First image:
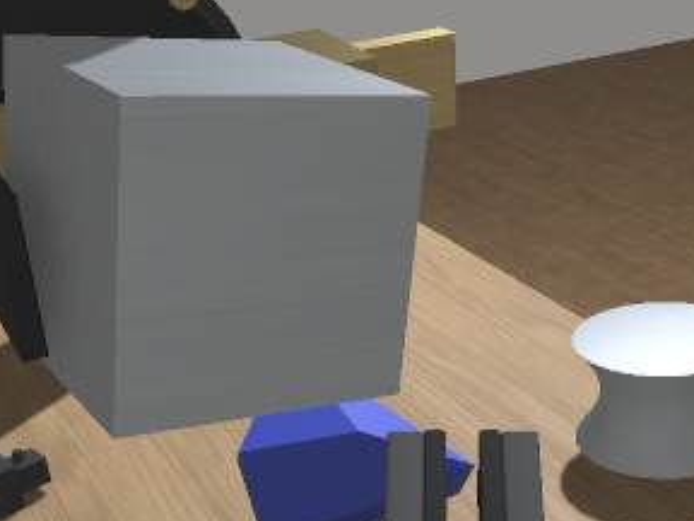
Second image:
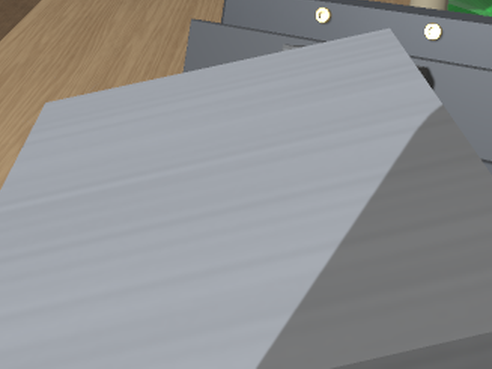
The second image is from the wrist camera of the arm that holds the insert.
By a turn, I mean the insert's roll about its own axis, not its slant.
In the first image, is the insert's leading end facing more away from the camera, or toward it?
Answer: toward

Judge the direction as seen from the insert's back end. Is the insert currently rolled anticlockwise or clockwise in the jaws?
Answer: anticlockwise

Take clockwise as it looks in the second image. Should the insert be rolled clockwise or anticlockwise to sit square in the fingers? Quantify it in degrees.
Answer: clockwise, 11°
